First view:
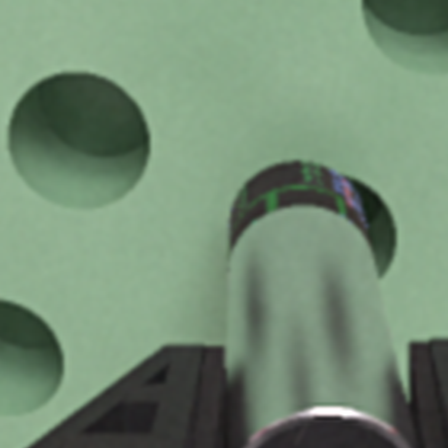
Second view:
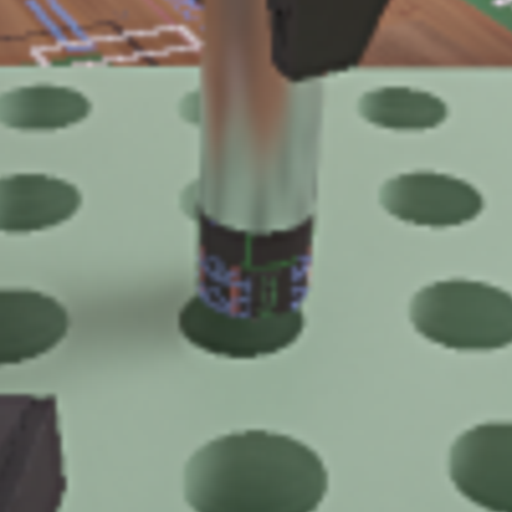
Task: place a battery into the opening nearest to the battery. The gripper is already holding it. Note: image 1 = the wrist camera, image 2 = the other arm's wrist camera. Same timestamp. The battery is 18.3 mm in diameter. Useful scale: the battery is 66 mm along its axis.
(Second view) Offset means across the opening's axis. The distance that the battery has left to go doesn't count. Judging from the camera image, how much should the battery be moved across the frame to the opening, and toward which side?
1.6 mm toward the left

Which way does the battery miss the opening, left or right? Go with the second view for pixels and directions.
right

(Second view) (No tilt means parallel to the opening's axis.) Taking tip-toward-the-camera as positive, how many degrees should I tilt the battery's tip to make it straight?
2 degrees

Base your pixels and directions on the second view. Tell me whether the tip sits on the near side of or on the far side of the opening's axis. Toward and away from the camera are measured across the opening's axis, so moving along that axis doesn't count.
Far side

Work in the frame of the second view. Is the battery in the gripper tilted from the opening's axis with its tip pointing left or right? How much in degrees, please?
1° left
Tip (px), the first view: [296, 222]
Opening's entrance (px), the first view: [325, 240]
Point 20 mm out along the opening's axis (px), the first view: [328, 303]
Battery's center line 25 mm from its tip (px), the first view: [304, 303]
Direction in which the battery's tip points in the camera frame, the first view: [-0.08, -0.35, 0.93]
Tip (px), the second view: [252, 285]
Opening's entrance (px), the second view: [242, 319]
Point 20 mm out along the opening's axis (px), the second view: [244, 213]
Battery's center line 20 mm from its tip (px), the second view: [258, 181]
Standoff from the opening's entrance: 2.9 mm
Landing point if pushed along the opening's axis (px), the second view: [252, 300]
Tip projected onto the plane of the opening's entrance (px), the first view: [296, 214]
